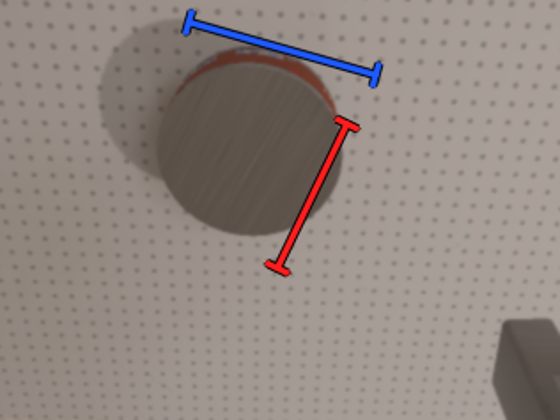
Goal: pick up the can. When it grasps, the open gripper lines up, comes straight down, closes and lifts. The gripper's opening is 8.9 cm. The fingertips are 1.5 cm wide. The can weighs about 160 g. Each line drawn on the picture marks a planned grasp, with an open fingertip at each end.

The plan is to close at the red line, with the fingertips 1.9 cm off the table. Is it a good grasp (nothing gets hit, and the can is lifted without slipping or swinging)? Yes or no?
No
